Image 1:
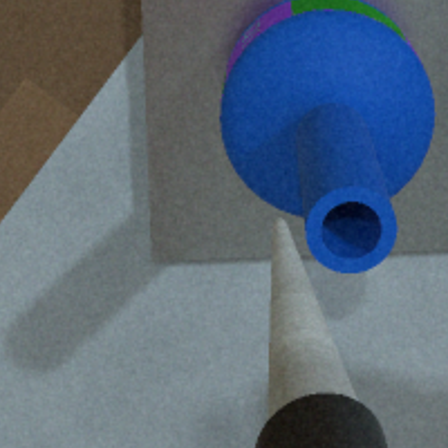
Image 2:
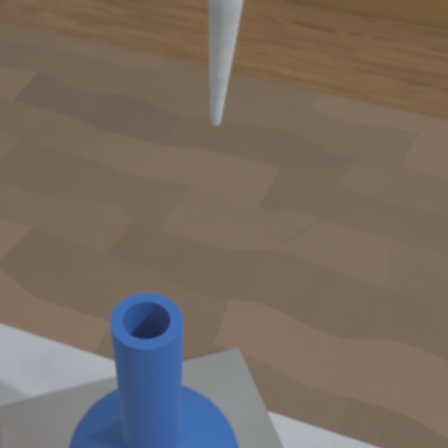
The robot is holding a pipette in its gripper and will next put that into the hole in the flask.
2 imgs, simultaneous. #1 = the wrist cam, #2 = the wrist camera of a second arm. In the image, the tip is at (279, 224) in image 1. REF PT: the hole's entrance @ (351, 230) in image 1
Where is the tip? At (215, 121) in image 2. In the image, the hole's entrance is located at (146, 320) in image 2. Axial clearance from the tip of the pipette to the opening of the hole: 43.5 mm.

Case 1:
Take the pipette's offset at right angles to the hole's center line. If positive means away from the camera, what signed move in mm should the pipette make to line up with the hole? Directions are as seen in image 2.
-20 mm
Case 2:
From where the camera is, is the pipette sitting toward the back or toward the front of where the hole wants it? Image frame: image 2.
back
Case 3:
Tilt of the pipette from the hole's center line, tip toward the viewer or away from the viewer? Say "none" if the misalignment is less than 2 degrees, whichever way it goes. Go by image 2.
Away
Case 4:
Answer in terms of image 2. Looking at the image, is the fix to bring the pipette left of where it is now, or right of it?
The fix is to bring it left.
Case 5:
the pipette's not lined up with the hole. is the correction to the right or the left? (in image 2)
to the left
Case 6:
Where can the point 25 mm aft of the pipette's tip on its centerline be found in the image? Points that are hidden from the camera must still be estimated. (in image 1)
(294, 306)
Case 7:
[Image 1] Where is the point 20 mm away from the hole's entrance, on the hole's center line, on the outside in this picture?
(361, 278)
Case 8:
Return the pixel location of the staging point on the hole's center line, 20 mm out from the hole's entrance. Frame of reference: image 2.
(143, 264)
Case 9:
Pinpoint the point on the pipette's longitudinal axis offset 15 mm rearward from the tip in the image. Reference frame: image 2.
(220, 58)
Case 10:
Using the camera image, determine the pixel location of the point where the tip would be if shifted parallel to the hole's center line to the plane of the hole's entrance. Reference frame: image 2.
(207, 262)
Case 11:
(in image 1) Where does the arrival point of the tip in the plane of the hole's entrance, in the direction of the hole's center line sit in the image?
(275, 130)
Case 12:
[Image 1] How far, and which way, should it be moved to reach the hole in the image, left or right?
12 mm right
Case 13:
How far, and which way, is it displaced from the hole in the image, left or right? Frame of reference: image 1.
12 mm left
